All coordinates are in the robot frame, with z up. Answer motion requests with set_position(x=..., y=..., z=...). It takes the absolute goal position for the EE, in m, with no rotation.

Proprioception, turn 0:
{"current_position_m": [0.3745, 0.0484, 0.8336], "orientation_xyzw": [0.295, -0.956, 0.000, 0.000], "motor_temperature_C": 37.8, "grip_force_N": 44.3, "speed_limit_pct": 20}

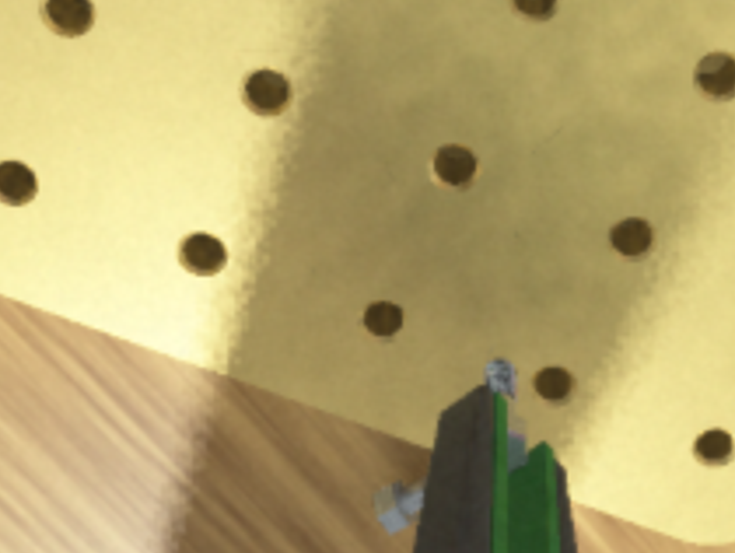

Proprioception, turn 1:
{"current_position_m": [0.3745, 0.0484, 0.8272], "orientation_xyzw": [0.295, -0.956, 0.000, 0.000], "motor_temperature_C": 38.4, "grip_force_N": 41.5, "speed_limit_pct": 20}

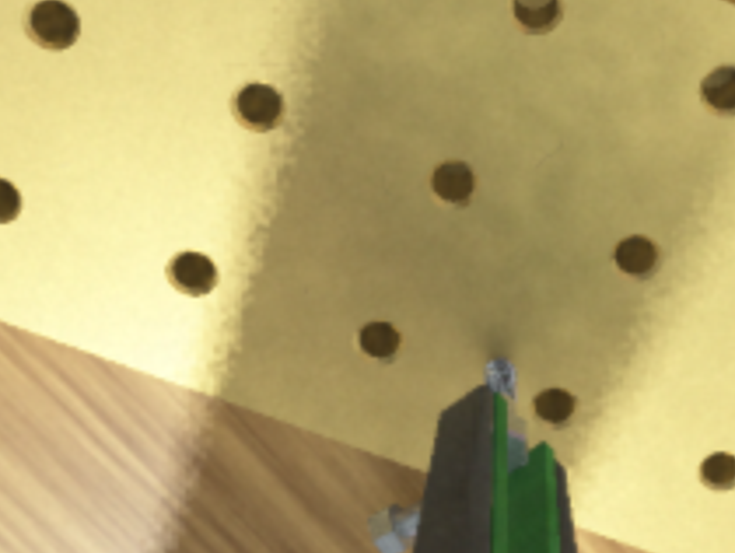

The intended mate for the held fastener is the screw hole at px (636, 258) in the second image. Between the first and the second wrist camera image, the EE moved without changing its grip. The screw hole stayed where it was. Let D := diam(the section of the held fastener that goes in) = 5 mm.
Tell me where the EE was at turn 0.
[0.3745, 0.0484, 0.8336]

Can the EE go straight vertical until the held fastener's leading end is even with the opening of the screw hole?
set_position(x=0.3745, y=0.0484, z=0.8250)
